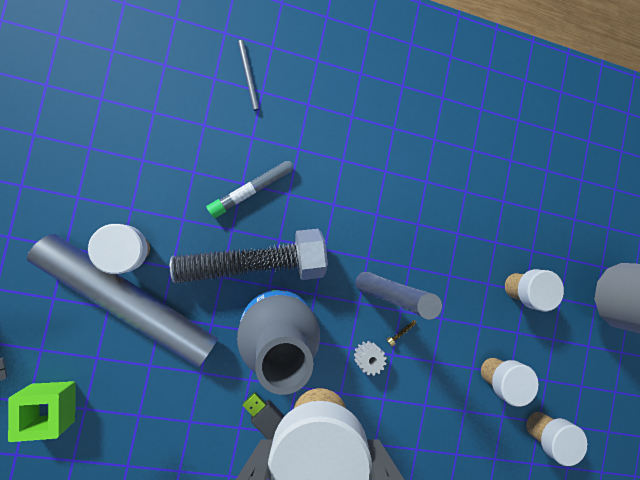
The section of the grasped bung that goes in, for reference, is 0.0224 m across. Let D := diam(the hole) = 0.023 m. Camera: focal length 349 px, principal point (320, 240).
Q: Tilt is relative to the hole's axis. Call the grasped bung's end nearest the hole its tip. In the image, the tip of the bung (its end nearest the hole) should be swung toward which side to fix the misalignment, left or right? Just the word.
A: left

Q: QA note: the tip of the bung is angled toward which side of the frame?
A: Right

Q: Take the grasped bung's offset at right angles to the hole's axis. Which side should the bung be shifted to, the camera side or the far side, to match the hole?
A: The camera side, 8 mm.

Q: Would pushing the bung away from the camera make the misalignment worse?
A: Yes

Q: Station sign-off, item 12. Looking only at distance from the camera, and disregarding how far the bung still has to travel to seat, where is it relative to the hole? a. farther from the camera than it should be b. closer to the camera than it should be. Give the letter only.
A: a

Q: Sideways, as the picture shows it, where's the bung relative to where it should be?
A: Too far right

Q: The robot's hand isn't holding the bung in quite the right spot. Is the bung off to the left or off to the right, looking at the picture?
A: It's off to the right.

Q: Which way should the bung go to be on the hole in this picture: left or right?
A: left
